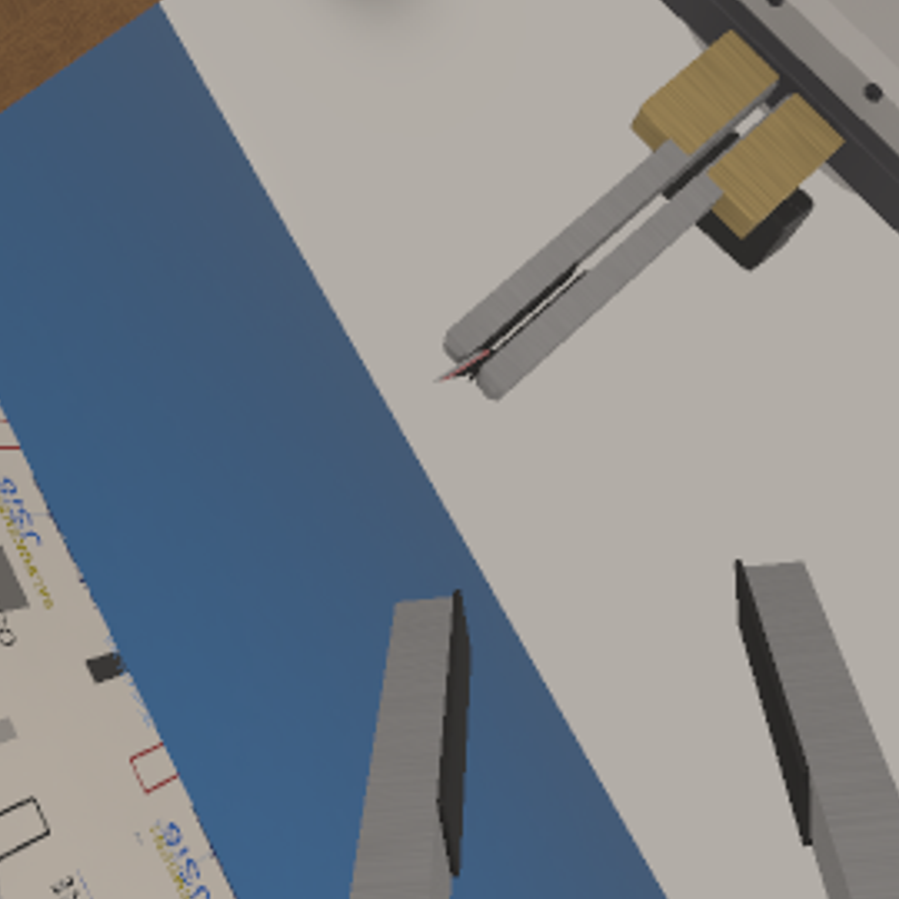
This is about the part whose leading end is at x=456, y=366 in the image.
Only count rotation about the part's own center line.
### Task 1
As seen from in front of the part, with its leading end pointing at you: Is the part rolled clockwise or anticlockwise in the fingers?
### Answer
clockwise
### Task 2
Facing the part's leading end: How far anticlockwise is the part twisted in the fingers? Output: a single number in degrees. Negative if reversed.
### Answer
-11.5
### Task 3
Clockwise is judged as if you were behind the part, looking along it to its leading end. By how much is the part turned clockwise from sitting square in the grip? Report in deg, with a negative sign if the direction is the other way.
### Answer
-11.5
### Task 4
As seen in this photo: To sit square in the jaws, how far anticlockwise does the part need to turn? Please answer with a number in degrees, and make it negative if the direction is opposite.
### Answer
11.5
